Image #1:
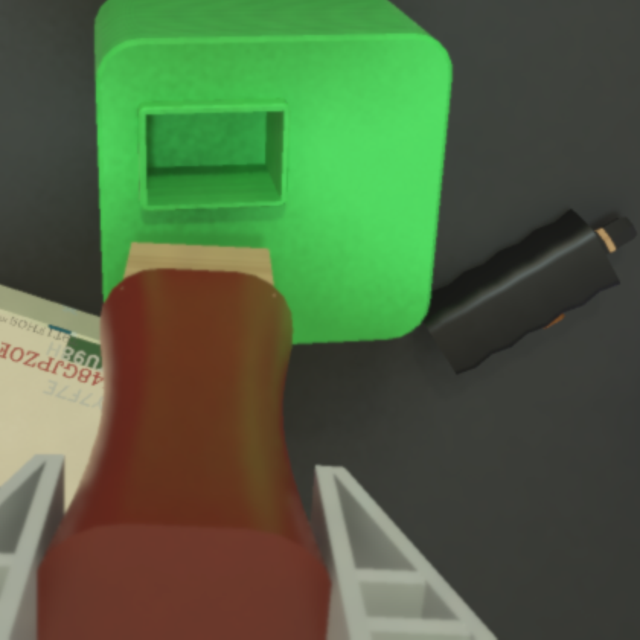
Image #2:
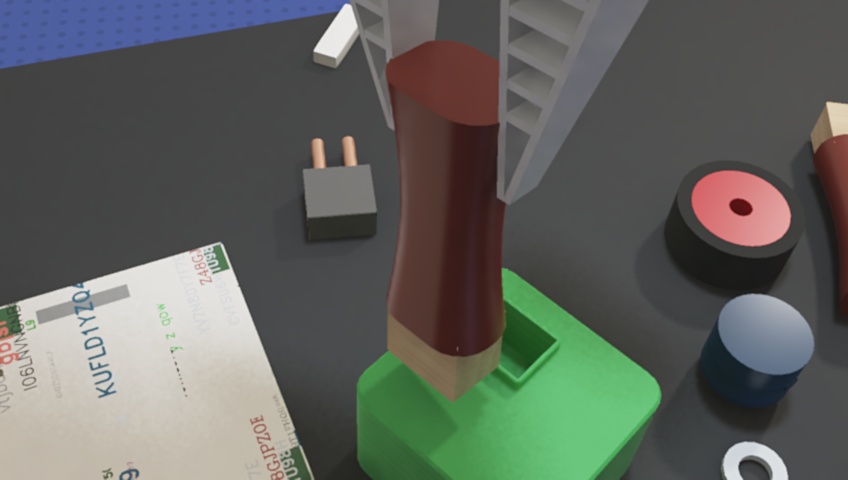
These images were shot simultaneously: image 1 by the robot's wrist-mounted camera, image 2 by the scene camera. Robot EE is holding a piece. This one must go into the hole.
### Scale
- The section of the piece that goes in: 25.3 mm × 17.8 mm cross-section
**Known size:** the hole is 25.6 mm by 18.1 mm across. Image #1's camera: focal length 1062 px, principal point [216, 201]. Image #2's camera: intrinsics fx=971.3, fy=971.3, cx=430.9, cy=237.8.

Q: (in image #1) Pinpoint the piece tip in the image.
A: [198, 287]
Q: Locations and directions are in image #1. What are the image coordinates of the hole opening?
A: [215, 158]
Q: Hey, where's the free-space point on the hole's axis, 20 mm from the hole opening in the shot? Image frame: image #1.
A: [228, 200]
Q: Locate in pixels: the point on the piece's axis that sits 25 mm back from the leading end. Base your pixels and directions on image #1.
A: [195, 345]
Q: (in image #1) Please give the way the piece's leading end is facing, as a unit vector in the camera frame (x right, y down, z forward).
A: [0.00, -0.31, 0.95]
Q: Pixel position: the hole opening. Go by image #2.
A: [503, 332]
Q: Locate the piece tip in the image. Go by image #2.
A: [442, 360]
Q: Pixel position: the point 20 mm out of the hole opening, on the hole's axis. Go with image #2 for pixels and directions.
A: [511, 293]
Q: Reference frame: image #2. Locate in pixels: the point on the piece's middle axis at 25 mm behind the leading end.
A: [446, 297]
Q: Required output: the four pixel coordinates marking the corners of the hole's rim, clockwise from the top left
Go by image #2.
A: [450, 325], [490, 289], [557, 340], [517, 379]
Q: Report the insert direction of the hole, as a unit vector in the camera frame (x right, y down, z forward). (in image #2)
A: [-0.05, 0.62, 0.78]
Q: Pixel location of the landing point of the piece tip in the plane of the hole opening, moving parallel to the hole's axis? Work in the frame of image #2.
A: [441, 373]
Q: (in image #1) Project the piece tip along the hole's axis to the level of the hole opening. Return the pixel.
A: [194, 270]
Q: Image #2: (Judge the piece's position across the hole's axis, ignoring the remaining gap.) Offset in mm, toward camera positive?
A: 17.2 mm
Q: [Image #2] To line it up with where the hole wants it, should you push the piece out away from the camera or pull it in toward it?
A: Push out
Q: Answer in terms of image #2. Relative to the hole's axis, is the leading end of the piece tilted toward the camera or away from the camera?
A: Toward
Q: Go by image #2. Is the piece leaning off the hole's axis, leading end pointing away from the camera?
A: No
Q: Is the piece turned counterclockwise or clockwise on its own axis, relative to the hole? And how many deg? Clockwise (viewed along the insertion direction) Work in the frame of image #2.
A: 3 deg clockwise
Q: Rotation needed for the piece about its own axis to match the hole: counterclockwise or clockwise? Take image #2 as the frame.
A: Counterclockwise
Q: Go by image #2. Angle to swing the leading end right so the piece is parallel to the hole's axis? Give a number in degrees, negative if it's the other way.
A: -3
